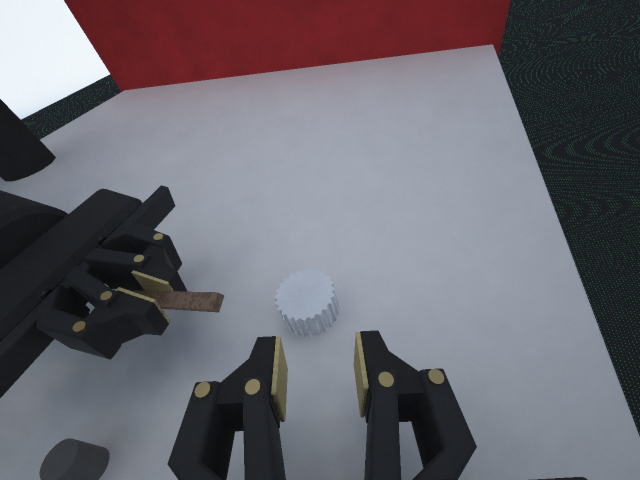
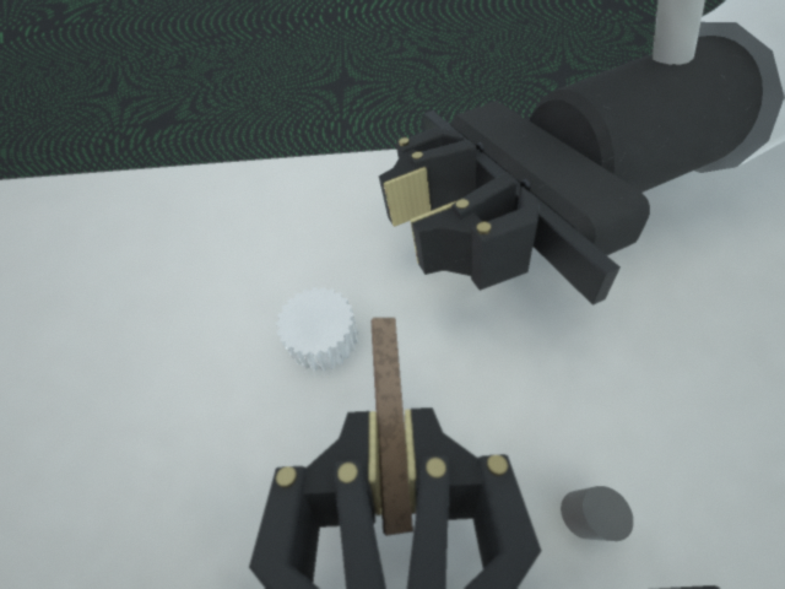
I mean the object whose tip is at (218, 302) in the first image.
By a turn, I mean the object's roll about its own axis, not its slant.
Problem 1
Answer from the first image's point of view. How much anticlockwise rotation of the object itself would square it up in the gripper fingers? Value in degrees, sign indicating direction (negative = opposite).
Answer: -15
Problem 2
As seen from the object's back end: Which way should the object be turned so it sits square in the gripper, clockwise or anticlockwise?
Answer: anticlockwise
